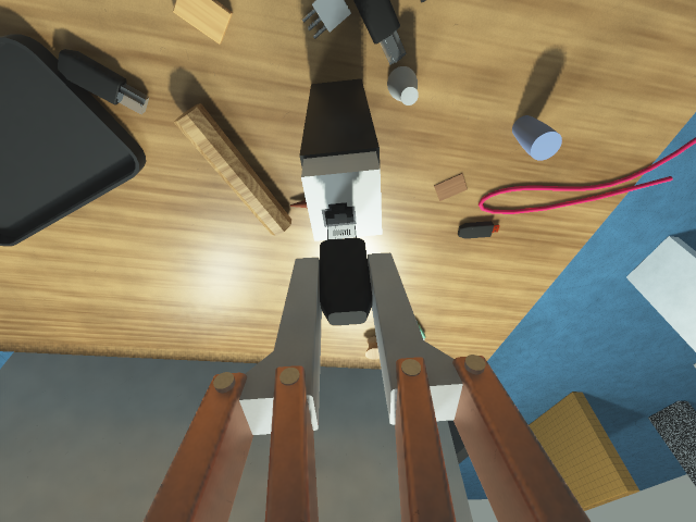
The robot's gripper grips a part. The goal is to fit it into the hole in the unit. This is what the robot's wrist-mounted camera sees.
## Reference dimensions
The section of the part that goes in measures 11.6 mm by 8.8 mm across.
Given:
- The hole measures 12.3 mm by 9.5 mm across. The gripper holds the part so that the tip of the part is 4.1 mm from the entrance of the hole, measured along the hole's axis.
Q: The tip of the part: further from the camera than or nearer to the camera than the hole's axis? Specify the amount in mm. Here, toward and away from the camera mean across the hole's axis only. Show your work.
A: Tip at (341, 223), hole at (339, 216)
Gap along the axis ≈ 4.1 mm
Pushed straight in, it lands at (340, 217)
Its miss has a component of 1.1 px further from the camera
Scale that way ≈ 1.87 px/mm
Offset = 1.1 / 1.87 = 0.6 mm
Final answer: Further, 0.6 mm
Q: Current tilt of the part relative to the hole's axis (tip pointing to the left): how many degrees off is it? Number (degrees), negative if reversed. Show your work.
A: Tip at (341, 223)
30 mm back along its center line: (344, 276)
If it were straight, that would be at (342, 271)
The difference has a component of 1.6 px to the right
At about 2.72 px/mm, that's 1.6 / 2.72 = 0.6 mm
Its back end leans asin(0.6 / 30) = 1° that way, so its tip points to the left
Final answer: 1
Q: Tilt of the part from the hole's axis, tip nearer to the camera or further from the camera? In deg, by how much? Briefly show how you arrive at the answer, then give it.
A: If it were straight, the part would be seen about 36° from end-on
It's seen about 41° from end-on
Its back end leans 41 - 36 = 5° further from the camera, so its tip points nearer to the camera
Final answer: Nearer, 5 degrees
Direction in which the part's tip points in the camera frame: [-0.07, -0.74, 0.67]
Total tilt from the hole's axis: 5 degrees
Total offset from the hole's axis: 0.9 mm
